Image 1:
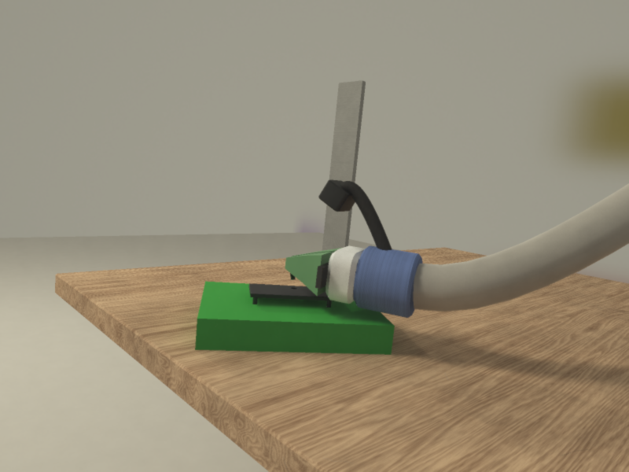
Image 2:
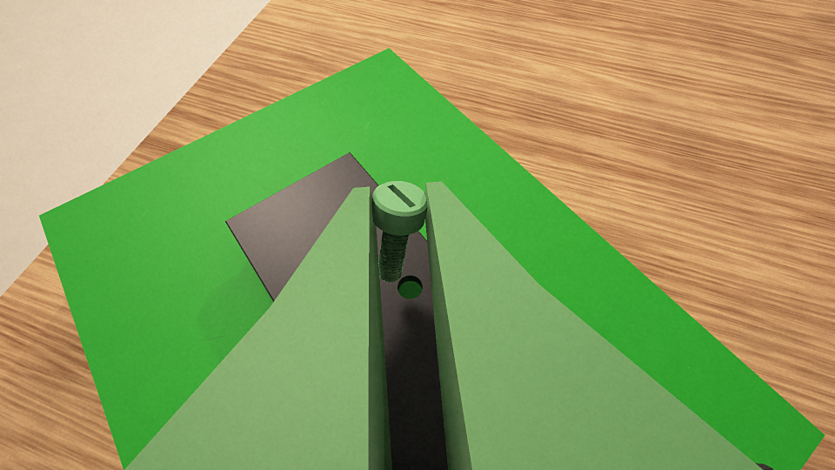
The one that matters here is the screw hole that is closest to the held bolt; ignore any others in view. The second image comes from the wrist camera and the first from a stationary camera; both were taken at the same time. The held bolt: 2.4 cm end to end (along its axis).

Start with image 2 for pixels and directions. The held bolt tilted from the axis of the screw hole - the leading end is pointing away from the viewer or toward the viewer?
Toward
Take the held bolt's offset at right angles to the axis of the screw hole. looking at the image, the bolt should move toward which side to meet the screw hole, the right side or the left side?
the right side
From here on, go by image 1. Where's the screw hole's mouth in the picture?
(294, 288)
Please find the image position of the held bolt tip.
(293, 279)
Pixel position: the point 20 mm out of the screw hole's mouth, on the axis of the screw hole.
(295, 270)
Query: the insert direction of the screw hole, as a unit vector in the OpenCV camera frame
[-0.10, 0.99, 0.13]
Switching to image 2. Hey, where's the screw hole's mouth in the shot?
(410, 287)
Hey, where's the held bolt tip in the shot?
(389, 273)
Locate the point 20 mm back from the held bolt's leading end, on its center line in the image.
(399, 209)
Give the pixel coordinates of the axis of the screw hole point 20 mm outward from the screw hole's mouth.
(408, 255)
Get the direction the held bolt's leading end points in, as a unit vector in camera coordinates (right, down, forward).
[-0.15, 0.73, 0.67]
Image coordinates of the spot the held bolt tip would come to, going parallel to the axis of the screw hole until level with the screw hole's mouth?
(392, 288)
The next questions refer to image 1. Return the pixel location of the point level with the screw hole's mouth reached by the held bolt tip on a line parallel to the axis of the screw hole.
(292, 289)
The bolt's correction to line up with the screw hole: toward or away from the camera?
Away
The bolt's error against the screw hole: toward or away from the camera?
Toward
